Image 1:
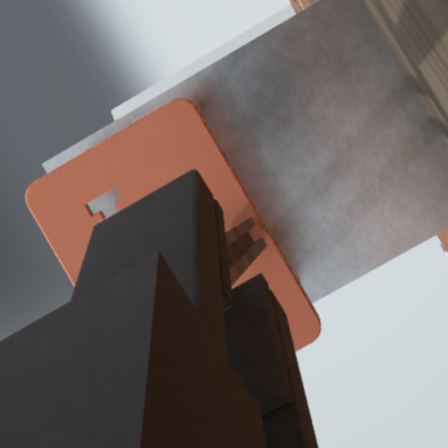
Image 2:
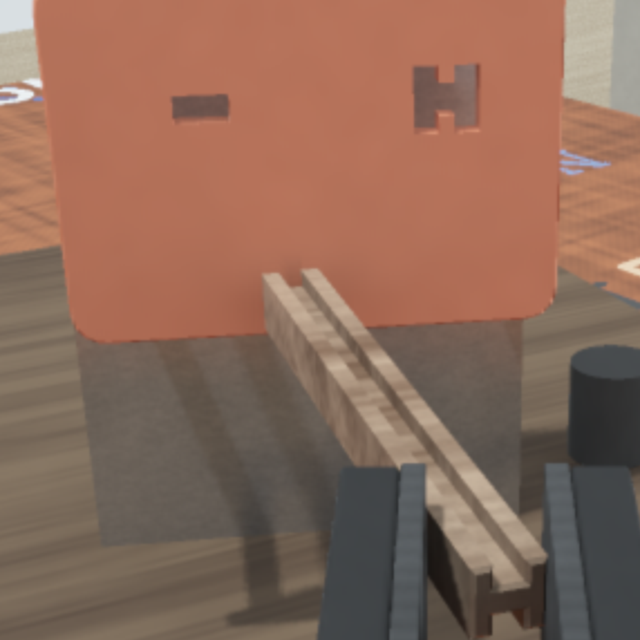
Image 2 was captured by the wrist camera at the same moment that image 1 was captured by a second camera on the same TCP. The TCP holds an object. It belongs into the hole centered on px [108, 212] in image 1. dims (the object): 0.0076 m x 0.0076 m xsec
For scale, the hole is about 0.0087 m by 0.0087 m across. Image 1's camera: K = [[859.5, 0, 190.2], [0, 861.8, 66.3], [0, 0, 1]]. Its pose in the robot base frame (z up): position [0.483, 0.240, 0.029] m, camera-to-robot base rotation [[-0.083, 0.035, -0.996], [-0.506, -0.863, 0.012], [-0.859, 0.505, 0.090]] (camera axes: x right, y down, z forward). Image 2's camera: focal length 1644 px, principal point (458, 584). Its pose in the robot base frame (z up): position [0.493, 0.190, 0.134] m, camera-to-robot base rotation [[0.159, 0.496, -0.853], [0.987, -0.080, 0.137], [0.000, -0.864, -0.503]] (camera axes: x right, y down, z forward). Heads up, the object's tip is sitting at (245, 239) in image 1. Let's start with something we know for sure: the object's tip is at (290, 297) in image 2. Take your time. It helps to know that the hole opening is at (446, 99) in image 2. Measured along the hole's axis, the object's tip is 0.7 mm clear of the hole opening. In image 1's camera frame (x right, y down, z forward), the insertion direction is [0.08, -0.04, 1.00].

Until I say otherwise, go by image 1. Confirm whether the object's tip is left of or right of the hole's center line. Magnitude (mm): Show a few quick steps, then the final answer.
Leading end at (245, 239), hole at (108, 212)
Gap along the axis ≈ 0.7 mm
Pushed straight in, it lands at (245, 238)
Its miss has a component of 136.7 px right
Scale that way ≈ 4.18 px/mm
Offset = 136.7 / 4.18 = 32.7 mm
Answer: right, 32.7 mm
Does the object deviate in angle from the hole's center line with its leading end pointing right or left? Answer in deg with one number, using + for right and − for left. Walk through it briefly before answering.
Leading end at (245, 239)
30 mm back along its center line: (229, 251)
If it were straight, that would be at (242, 274)
The difference has a component of 13.1 px left
At about 4.97 px/mm, that's 13.1 / 4.97 = 2.6 mm
Its back end leans asin(2.6 / 30) = 5° that way, so its leading end points right
Answer: 5
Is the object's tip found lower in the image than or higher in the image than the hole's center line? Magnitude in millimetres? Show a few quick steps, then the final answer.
Leading end at (245, 239), hole at (108, 212)
Gap along the axis ≈ 0.7 mm
Pushed straight in, it lands at (245, 238)
Its miss has a component of 23.8 px down in the image
Scale that way ≈ 4.18 px/mm
Offset = 23.8 / 4.18 = 5.7 mm
Answer: lower, 5.7 mm
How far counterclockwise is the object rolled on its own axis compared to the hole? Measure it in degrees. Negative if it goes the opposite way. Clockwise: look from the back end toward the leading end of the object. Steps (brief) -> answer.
Across its leading end, its midline runs from (238, 226) to (252, 251)
Matched to the hole, that would run from (238, 226) to (252, 251)
So it's rolled about 0°
Answer: 0
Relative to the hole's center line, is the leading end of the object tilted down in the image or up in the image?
down
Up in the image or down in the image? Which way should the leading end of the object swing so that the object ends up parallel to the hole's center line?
up
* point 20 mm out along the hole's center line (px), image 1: (92, 230)
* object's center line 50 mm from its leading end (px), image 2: (399, 448)
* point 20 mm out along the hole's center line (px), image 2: (472, 140)
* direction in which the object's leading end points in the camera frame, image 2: [-0.32, -0.47, 0.82]
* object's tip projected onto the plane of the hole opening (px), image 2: (290, 295)
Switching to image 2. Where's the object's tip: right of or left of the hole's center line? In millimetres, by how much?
left, 28.4 mm
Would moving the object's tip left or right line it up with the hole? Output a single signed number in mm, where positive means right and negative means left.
28.4
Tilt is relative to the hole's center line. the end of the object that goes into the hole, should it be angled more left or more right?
right
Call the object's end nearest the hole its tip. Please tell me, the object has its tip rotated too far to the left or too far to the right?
Too far to the left.
